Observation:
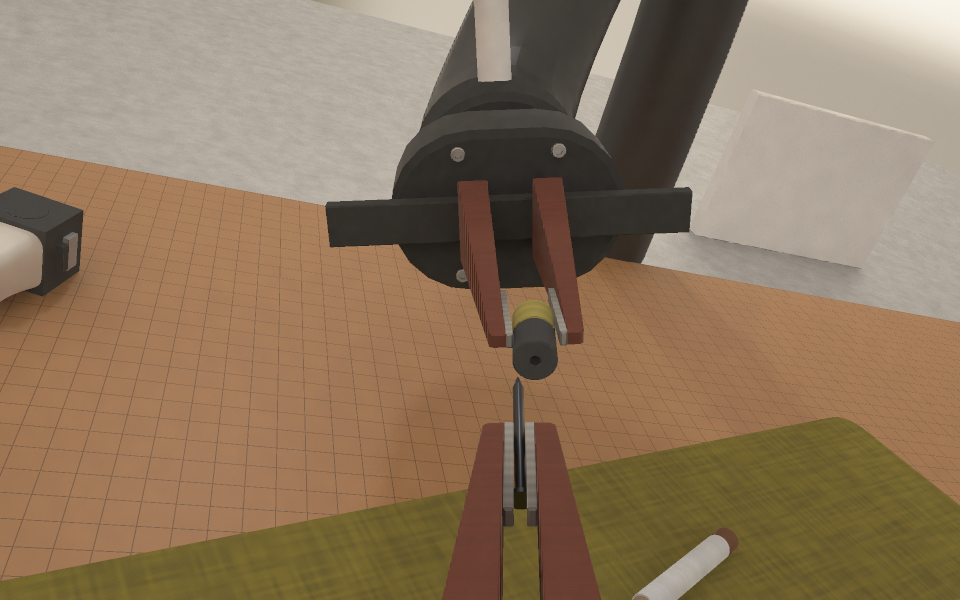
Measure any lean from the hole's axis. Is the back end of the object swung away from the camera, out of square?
Yes
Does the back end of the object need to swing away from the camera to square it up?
No
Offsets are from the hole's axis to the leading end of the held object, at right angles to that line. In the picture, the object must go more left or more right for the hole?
More right
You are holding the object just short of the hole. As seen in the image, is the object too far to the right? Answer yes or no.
No
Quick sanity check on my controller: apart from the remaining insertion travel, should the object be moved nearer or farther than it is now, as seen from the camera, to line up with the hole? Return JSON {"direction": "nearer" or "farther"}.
{"direction": "farther"}
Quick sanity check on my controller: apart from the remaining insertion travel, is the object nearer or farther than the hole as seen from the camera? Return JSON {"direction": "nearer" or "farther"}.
{"direction": "nearer"}
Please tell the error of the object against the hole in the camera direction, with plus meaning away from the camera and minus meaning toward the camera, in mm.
-6.7 mm
